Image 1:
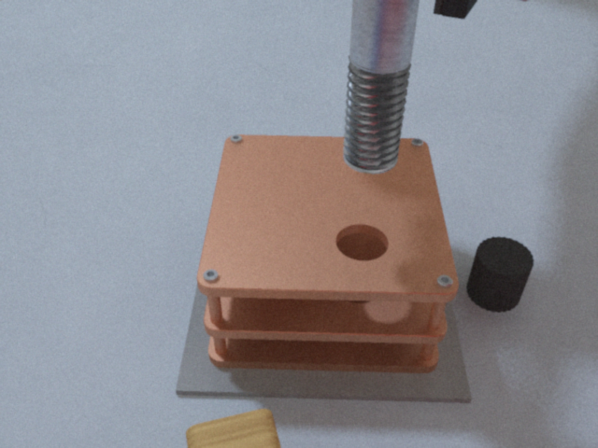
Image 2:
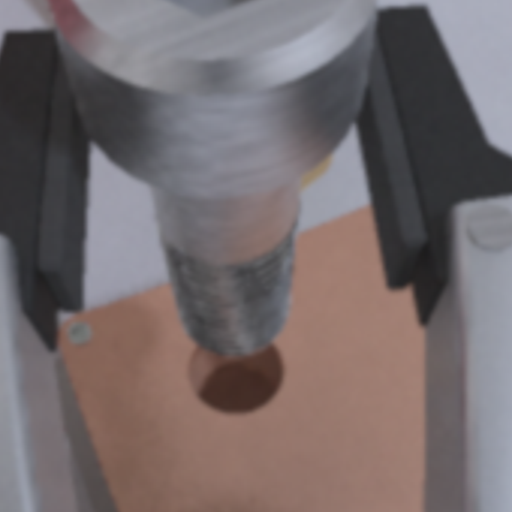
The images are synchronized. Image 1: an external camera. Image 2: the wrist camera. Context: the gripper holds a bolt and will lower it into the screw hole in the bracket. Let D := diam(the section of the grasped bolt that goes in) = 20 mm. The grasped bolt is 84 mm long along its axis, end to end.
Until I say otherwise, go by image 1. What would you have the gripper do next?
Shift the bolt 1.3 mm nearer to the camera. Then guide it straight in.
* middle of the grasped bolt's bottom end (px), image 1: [370, 158]
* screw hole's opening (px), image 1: [362, 242]
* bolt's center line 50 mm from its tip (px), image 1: [383, 22]
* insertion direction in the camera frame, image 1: [-0.01, 0.74, 0.68]
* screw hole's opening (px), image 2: [236, 370]
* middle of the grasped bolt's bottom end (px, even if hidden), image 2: [233, 307]
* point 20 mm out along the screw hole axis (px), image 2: [233, 339]
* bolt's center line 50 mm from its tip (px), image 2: [223, 153]
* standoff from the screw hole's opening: 39.8 mm
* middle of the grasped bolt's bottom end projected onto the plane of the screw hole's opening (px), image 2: [239, 374]
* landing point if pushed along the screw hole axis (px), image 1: [361, 239]
